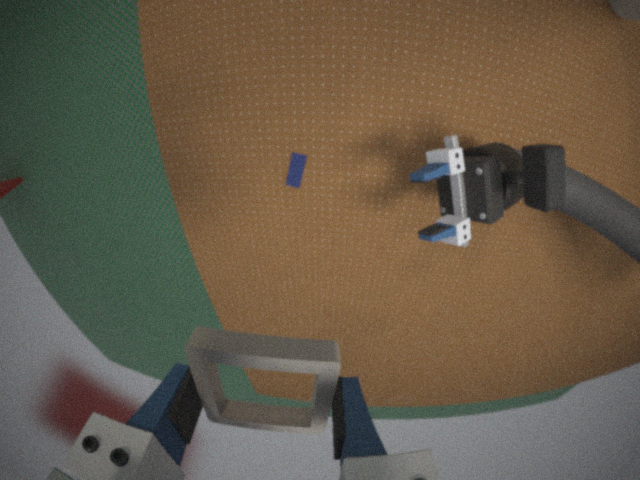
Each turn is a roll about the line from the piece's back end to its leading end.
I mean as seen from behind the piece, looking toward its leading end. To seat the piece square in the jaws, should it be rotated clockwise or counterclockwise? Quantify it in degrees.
counterclockwise, 4 deg
